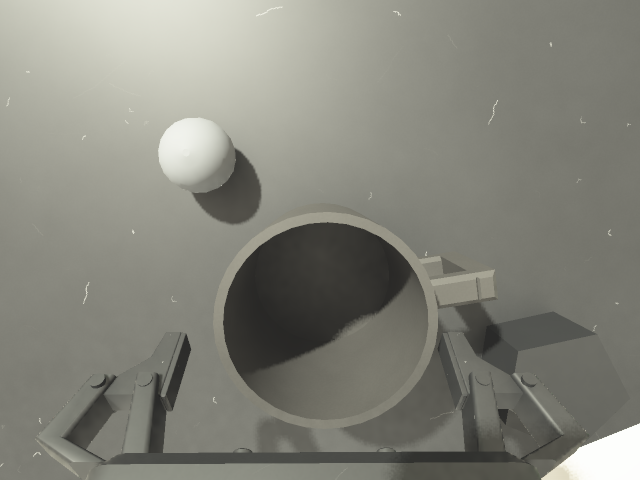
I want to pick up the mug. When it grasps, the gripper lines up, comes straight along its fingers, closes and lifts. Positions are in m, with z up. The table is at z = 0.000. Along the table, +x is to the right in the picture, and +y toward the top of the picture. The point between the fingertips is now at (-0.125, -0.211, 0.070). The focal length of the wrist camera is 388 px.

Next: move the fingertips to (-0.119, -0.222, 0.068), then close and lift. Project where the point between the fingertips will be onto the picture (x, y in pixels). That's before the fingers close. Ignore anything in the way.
(330, 366)

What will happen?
It's held firmly, and lifts cleanly.

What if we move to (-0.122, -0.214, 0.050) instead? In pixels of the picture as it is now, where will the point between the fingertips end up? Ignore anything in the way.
(321, 330)
